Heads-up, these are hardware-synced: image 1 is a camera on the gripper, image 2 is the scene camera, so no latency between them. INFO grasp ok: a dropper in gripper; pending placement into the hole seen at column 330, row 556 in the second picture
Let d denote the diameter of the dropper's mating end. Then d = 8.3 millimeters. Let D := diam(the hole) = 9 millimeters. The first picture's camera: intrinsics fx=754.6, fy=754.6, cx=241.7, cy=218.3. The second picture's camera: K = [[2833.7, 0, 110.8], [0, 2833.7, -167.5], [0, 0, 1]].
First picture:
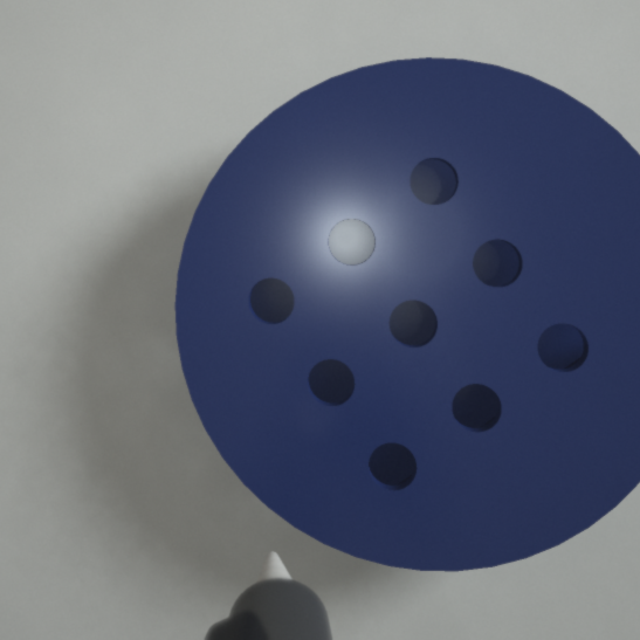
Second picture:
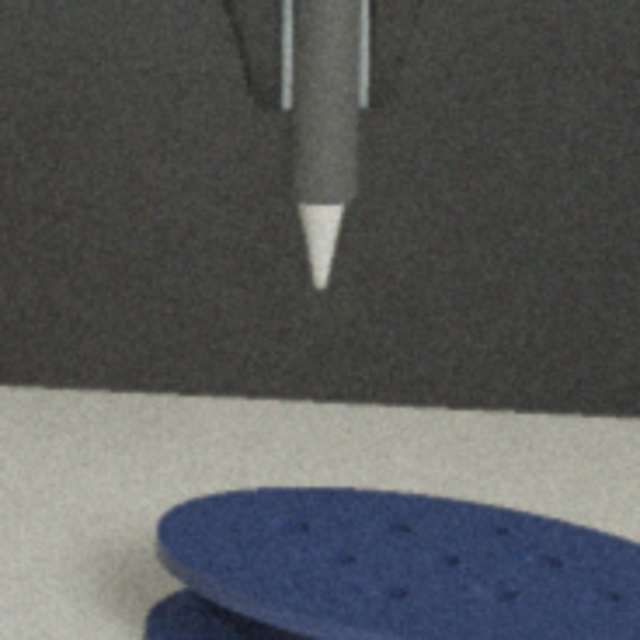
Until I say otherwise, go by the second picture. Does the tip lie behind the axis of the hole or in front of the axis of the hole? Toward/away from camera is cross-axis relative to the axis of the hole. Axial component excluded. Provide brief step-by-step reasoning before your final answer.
The second picture: tip at (319, 286), hole at (330, 556)
The first picture: tip at (272, 557), hole at (476, 407)
Let g be the gap along the axis, d the offset away from the second picture's camera, and s the offset to the right in the second picture
s ≈ -7.0 mm
In the second picture it looks 45.8 mm out along the axis: 0.97 g + 0.24 d = 45.8
In the first picture it looks -35.9 mm across the axis (right is positive): -0.9 d + 0.44 s = -35.9
Solving: g = 38.2 mm, d = 36.5 mm
Answer: behind
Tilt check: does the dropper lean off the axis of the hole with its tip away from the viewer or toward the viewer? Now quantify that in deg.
away, 7 degrees
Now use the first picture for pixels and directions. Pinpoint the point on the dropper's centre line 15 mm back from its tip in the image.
(277, 618)
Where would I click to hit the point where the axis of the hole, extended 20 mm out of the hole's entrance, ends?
(498, 435)
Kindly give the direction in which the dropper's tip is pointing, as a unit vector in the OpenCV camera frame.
[0.00, -0.05, 1.00]
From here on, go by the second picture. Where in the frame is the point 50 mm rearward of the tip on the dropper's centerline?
(324, 8)
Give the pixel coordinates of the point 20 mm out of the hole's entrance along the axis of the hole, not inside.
(344, 435)
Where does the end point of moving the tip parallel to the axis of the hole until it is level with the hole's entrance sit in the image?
(295, 498)
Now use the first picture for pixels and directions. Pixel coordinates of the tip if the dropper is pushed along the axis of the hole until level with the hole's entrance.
(291, 474)
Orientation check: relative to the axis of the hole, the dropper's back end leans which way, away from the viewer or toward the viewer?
away
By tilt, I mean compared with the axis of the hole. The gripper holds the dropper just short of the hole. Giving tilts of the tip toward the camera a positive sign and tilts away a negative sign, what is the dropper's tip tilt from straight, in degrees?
+5°
